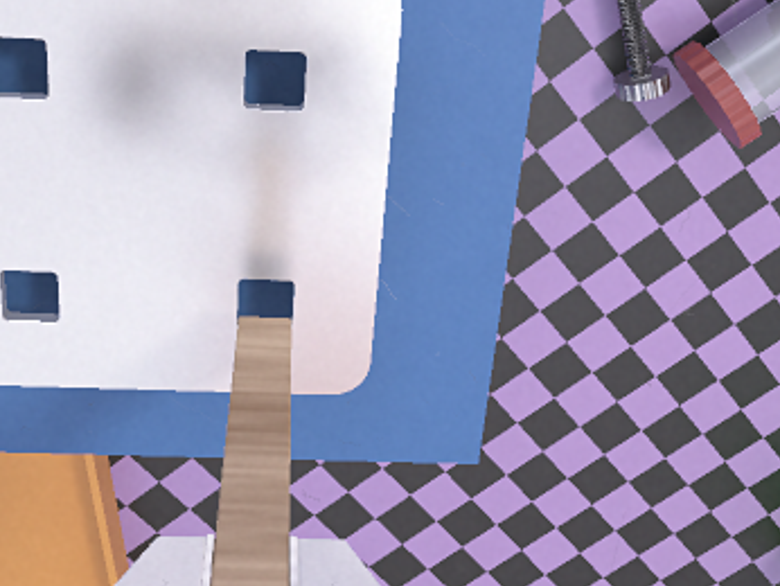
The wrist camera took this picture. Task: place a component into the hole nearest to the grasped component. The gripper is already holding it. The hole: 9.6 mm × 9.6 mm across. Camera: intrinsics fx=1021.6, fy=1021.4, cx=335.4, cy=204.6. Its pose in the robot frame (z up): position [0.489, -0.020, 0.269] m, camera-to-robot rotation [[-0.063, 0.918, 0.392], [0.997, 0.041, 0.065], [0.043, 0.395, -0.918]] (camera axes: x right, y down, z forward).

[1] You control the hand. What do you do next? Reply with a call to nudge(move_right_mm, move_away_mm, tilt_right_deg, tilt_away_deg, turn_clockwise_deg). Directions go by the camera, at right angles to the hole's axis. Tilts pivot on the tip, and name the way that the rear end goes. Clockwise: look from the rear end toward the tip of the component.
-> nudge(0.0, 0.0, 0, 0, 0)

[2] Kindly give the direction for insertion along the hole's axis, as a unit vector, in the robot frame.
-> [0.00, 0.00, -1.00]

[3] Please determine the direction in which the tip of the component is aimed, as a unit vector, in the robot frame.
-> [0.00, 0.01, -1.00]

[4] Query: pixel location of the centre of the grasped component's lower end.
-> (264, 340)

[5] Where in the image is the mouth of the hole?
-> (265, 305)

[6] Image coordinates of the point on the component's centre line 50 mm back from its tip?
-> (251, 563)

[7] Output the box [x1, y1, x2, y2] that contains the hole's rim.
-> [236, 279, 294, 330]

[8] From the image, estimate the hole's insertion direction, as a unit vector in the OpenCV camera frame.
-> [-0.04, -0.40, 0.92]

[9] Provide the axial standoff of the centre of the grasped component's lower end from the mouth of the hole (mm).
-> 12 mm

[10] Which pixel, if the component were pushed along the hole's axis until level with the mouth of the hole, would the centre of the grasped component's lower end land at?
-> (265, 305)

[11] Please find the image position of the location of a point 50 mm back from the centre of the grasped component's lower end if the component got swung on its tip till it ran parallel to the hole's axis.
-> (255, 562)
